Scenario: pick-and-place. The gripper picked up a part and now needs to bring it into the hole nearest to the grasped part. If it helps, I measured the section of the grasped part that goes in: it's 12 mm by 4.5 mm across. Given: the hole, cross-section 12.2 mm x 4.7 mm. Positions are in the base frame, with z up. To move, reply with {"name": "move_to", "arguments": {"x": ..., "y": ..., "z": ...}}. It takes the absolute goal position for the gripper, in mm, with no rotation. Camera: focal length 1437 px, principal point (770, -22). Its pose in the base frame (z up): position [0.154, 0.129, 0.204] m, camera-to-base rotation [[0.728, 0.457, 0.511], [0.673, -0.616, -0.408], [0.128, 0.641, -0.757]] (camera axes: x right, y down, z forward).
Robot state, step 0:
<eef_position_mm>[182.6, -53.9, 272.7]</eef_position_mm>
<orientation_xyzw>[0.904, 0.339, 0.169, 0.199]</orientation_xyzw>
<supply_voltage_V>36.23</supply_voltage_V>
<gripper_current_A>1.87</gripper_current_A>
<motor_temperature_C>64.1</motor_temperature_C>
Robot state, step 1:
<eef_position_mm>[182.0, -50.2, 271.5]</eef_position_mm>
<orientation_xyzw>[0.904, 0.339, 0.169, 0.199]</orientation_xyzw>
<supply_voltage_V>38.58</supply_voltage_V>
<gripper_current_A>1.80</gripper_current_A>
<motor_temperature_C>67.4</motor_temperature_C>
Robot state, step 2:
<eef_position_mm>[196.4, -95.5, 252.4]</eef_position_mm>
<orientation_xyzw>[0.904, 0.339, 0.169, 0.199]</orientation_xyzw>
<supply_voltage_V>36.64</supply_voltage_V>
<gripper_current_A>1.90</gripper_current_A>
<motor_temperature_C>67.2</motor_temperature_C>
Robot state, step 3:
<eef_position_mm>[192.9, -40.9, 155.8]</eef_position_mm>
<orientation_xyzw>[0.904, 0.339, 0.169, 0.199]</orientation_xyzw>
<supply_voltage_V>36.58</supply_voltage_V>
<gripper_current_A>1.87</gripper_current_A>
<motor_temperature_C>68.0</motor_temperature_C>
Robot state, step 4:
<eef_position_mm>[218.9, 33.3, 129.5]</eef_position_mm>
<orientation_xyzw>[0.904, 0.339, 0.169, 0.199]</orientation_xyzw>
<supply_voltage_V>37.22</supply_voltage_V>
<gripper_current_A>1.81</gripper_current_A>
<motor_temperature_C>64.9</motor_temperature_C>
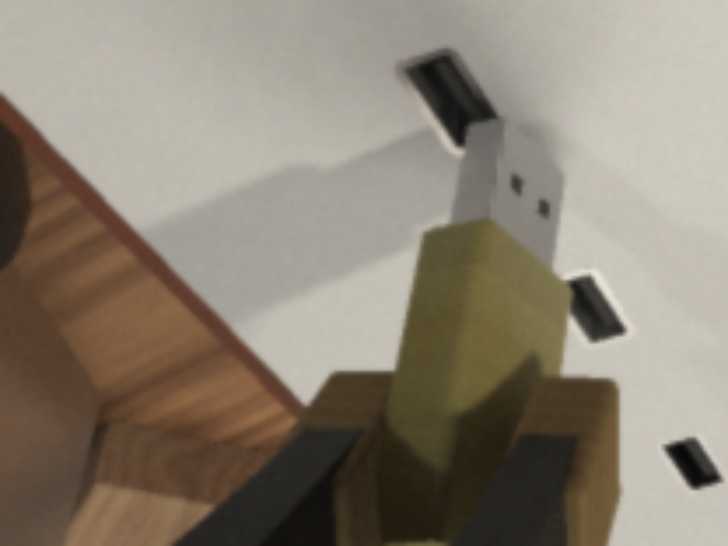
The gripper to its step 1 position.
{"name": "move_to", "arguments": {"x": 182.0, "y": -50.2, "z": 271.5}}
